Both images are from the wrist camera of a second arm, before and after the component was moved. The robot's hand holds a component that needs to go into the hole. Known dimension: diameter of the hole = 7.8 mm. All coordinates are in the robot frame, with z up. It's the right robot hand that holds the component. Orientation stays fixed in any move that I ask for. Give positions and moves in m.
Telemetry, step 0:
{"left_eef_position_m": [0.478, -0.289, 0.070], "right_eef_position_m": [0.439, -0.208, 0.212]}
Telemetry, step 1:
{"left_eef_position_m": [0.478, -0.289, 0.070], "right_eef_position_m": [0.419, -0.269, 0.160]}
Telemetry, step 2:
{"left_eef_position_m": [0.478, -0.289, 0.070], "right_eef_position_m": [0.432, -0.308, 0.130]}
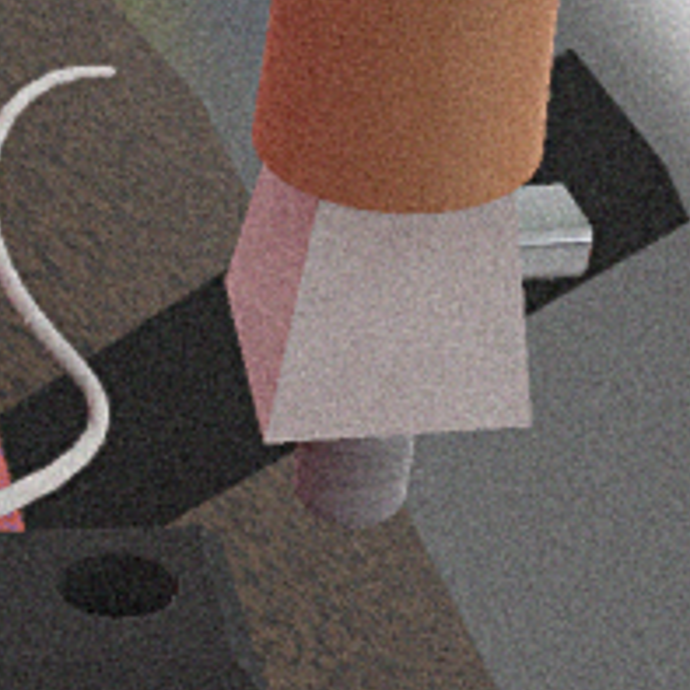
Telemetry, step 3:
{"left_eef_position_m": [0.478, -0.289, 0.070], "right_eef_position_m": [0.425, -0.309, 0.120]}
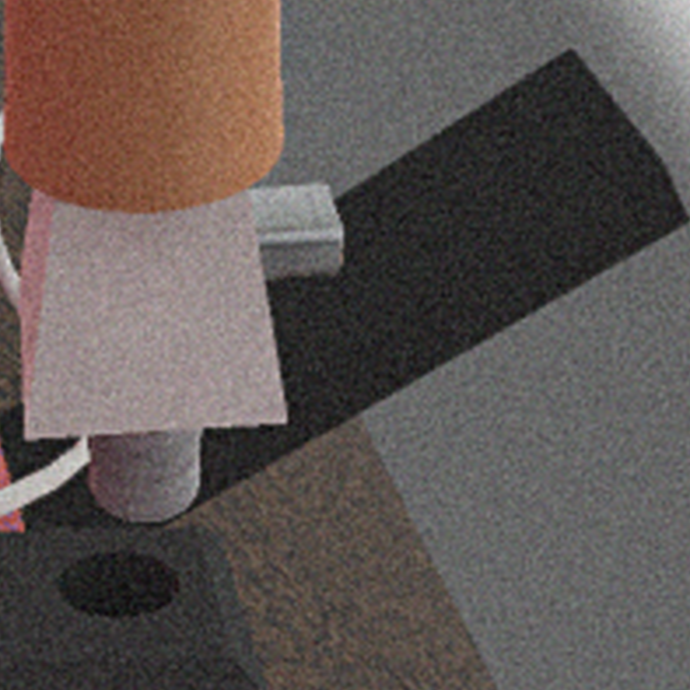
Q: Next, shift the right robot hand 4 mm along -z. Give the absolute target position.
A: [0.425, -0.309, 0.116]
